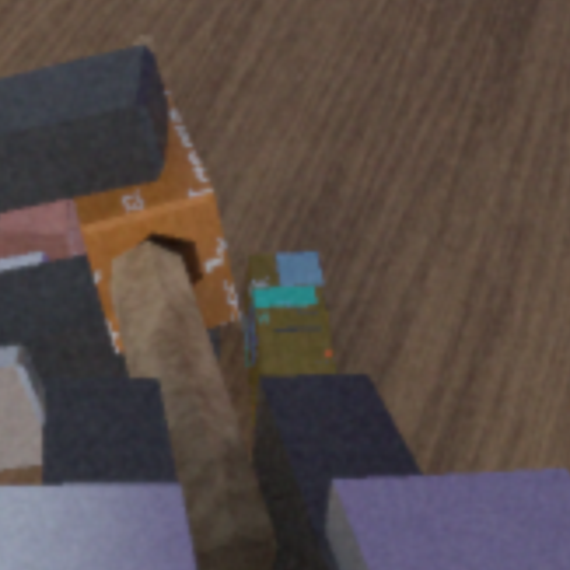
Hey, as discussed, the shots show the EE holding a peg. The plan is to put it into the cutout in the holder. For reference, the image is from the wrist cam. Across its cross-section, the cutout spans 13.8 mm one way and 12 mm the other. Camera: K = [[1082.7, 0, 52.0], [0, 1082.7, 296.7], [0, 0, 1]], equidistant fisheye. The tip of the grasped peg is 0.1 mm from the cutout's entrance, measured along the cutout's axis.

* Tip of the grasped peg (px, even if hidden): (144, 273)
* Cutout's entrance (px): (161, 269)
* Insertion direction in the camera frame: [-0.08, -0.54, 0.84]
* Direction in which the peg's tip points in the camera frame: [-0.08, -0.54, 0.84]
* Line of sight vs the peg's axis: 33 degrees
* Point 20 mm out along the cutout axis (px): (185, 345)
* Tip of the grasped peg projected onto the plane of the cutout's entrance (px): (144, 273)
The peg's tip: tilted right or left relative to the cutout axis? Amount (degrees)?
0 degrees
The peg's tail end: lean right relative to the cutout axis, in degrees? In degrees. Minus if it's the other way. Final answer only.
0
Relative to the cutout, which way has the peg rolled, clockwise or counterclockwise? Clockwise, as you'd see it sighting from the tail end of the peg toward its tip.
Clockwise
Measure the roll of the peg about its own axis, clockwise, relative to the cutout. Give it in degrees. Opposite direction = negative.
14
